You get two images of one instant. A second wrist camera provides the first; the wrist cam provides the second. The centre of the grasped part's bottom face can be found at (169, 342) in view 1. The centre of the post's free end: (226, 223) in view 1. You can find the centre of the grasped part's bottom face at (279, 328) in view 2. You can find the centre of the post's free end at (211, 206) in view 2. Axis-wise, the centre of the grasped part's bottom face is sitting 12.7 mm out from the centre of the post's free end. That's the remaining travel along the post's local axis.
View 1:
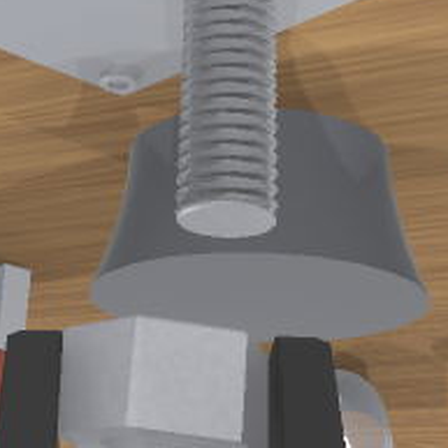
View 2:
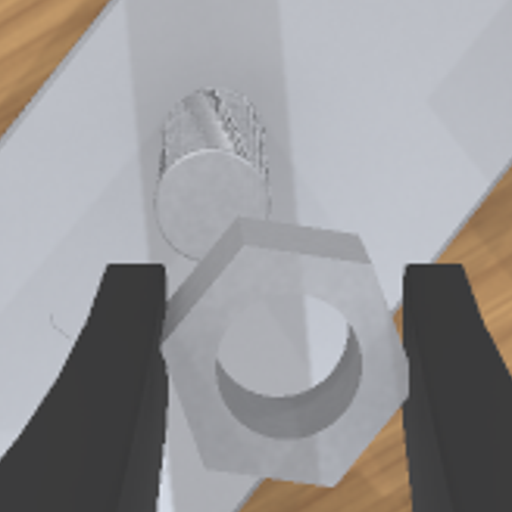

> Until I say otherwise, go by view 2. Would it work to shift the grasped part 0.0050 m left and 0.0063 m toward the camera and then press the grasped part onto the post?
No. Tilt the grasped part's back end 3° left, pivoting on its leading end. Then make that move, and slide it straight on.
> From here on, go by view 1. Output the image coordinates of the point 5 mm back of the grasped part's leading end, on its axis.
(164, 403)
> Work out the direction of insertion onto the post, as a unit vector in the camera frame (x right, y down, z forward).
[0.04, -0.84, 0.53]
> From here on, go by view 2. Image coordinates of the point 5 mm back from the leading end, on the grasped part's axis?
(285, 350)
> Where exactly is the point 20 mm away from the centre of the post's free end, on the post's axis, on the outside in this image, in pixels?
(209, 276)
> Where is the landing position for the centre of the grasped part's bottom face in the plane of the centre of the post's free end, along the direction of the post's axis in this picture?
(275, 279)
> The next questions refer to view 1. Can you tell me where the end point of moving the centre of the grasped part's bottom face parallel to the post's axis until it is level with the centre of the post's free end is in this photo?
(175, 198)
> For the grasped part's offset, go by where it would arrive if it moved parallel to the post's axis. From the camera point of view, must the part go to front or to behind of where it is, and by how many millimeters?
To behind, 6.5 mm
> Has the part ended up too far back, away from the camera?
No
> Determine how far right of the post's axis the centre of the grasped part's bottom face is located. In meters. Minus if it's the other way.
-0.0048
